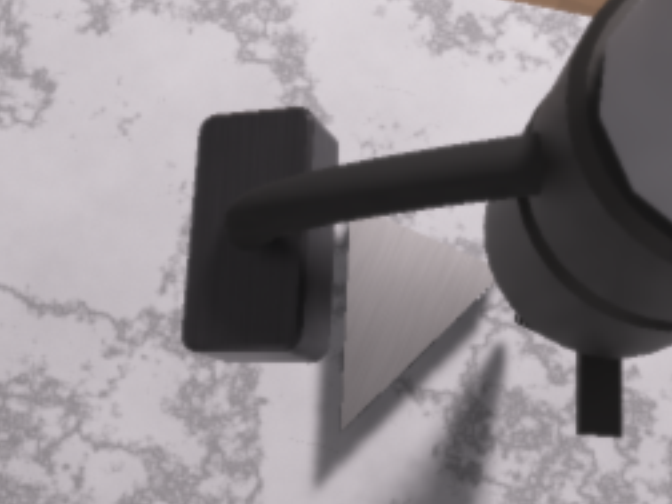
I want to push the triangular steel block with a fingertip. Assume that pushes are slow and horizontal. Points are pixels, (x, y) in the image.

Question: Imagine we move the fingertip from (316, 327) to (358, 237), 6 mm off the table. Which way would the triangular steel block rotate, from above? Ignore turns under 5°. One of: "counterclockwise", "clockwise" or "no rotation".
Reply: clockwise
